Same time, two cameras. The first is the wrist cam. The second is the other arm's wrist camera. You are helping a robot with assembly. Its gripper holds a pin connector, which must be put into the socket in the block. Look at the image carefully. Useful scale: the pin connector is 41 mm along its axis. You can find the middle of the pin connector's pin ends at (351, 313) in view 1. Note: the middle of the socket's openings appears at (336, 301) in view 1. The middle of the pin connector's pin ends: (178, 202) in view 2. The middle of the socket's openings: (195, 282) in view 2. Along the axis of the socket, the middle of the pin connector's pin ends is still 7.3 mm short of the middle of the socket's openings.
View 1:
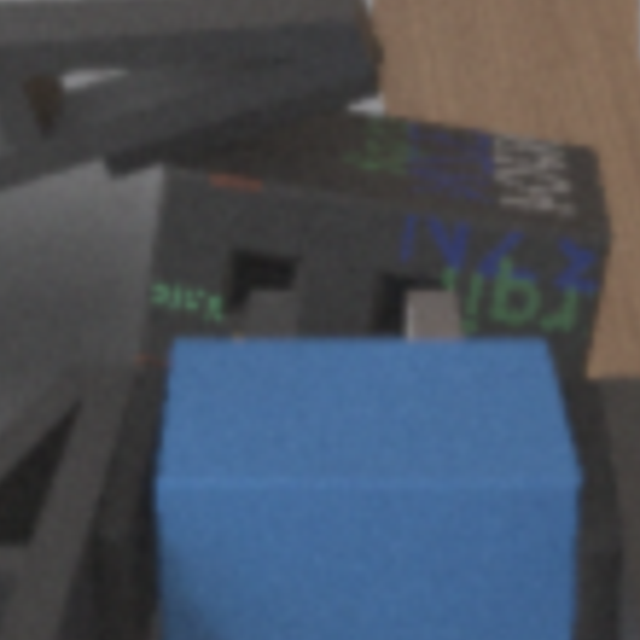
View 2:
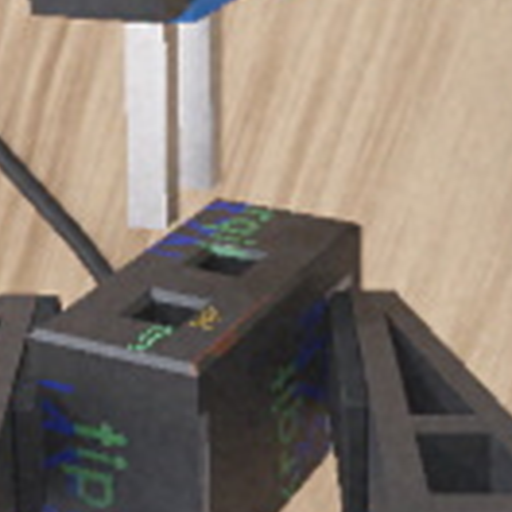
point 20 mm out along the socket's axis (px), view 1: (324, 409)
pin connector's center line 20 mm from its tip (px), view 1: (358, 427)
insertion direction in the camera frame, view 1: [0.05, -0.25, 0.97]
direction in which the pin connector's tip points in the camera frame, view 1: [-0.02, -0.24, 0.97]
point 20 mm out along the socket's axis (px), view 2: (189, 79)
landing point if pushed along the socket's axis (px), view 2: (180, 273)
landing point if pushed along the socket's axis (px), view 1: (354, 277)
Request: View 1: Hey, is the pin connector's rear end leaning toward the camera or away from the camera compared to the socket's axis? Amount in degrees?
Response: toward, 1°
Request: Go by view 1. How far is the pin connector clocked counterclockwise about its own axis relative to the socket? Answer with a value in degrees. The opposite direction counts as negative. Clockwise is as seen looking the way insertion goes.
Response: 8
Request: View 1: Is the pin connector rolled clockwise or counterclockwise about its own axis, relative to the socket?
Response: counterclockwise
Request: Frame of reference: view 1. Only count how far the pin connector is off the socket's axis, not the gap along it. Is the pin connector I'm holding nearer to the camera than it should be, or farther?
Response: It's nearer than it should be.
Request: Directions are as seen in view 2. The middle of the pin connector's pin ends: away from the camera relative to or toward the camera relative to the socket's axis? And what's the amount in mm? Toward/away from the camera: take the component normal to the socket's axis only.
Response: away, 2 mm
